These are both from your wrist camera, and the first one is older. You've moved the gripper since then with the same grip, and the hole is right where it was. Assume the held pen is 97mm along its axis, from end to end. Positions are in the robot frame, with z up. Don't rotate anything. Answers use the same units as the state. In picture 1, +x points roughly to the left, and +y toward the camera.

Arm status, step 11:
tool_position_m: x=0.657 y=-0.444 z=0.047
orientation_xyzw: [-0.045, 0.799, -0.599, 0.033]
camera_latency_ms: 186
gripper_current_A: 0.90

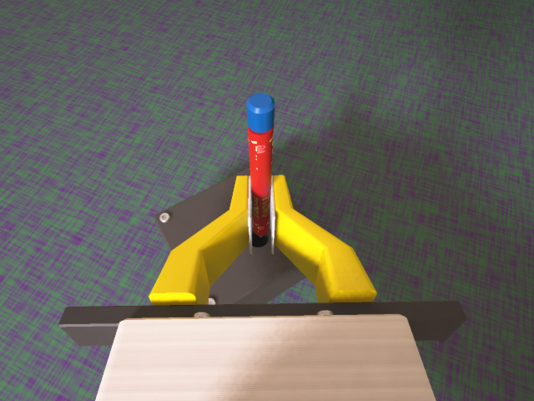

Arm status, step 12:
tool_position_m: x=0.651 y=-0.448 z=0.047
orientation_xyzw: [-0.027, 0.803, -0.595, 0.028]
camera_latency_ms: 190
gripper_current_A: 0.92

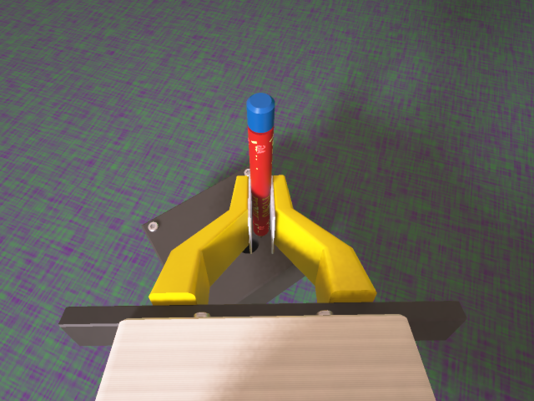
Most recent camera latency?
190 ms
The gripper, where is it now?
x=0.651 y=-0.448 z=0.047
